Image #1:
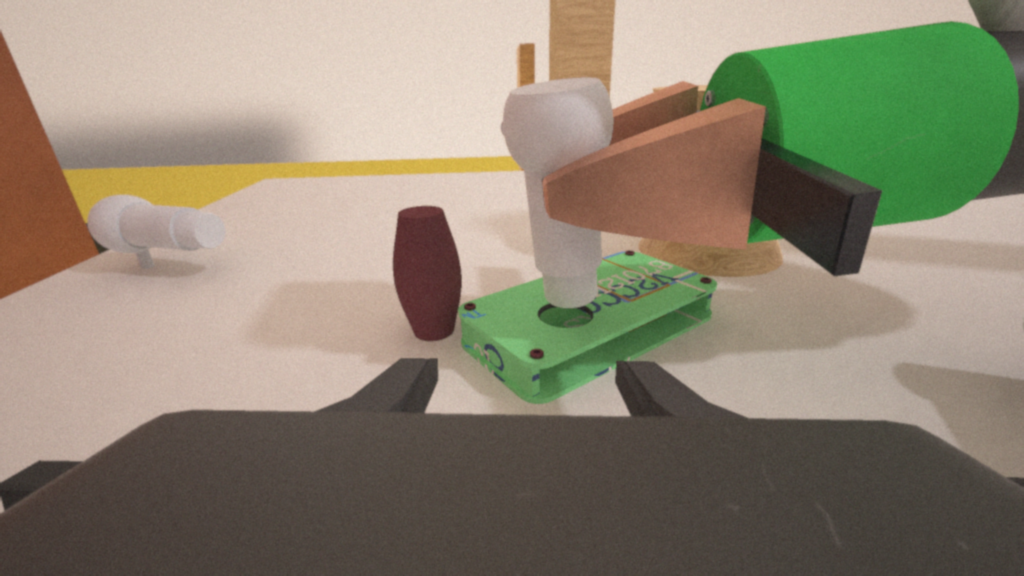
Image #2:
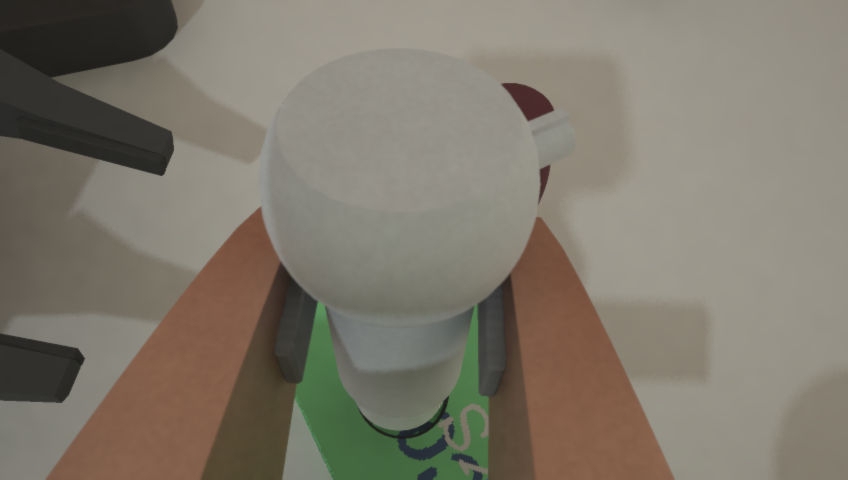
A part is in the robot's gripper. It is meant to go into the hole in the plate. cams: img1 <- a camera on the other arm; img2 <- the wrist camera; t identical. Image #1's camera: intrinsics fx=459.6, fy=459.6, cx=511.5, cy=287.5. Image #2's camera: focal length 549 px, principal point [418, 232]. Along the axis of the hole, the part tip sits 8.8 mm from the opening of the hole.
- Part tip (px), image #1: [570, 294]
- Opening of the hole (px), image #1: [565, 313]
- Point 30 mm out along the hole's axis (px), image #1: [567, 238]
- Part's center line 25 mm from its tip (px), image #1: [566, 232]
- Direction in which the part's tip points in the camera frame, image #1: [0.13, 0.86, 0.50]
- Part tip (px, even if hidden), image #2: [399, 385]
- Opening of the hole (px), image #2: [402, 389]
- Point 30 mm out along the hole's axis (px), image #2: [416, 342]
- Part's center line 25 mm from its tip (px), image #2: [399, 328]
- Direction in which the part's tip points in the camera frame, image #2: [-0.03, 0.62, 0.79]
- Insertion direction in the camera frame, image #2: [-0.11, 0.52, 0.85]
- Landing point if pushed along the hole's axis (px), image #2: [396, 396]
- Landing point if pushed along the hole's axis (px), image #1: [570, 315]

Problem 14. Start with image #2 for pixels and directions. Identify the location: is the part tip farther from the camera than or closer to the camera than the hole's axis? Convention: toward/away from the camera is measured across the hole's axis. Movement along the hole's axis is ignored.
Closer

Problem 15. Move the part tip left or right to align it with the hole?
Right

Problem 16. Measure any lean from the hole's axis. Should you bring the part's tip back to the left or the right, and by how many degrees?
The left, 6°

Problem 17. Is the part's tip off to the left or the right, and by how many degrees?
The right, 6°

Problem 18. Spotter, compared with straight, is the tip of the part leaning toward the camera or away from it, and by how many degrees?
Toward the camera, 5°

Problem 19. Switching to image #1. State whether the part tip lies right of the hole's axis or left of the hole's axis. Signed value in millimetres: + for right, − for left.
+2

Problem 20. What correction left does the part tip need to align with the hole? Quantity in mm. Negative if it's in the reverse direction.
+2
